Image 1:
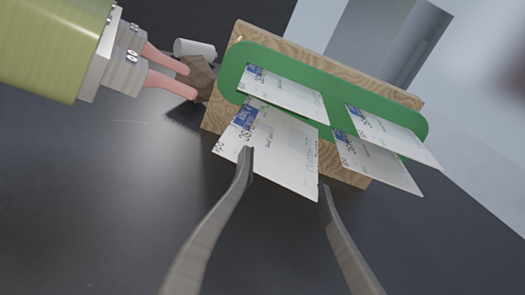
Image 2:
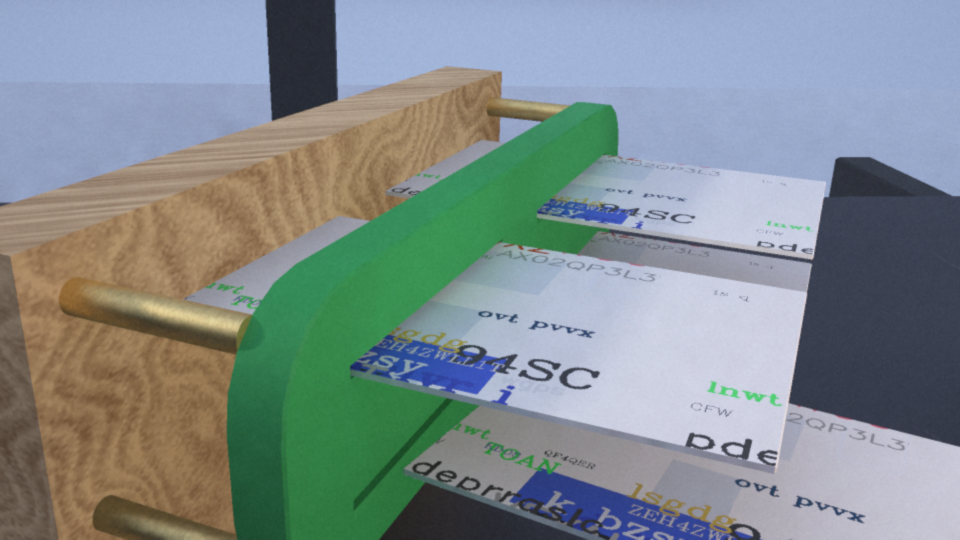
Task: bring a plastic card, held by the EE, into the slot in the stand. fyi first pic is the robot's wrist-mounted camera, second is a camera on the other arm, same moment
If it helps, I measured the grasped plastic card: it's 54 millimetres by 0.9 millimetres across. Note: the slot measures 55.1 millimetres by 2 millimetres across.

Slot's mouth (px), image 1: (272, 105)
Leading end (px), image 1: (283, 112)
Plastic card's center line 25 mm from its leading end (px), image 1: (279, 126)
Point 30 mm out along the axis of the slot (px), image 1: (271, 122)
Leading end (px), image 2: (489, 398)
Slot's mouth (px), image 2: (440, 413)
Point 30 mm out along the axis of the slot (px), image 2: (622, 456)
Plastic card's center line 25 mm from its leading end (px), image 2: (631, 440)
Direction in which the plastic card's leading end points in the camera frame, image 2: [-0.88, -0.20, 0.43]
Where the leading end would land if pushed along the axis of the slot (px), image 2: (460, 392)
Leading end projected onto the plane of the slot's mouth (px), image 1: (283, 110)
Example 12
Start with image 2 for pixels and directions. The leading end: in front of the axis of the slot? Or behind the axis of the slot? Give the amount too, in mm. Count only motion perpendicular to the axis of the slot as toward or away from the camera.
7.2 mm behind
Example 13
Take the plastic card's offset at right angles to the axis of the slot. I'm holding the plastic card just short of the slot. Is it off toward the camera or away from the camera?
It's off away from the camera.
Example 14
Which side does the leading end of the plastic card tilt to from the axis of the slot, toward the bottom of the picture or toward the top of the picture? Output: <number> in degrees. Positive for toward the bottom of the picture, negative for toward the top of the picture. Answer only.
-3
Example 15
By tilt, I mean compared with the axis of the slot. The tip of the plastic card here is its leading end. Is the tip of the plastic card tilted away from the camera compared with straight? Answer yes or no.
yes
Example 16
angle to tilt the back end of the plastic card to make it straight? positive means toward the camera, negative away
-5°
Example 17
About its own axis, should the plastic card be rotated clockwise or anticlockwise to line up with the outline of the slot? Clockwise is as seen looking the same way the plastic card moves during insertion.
Anticlockwise
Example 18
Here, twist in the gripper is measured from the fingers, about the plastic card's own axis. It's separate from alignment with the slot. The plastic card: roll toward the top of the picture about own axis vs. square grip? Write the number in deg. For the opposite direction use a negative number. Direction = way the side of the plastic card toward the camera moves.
-6
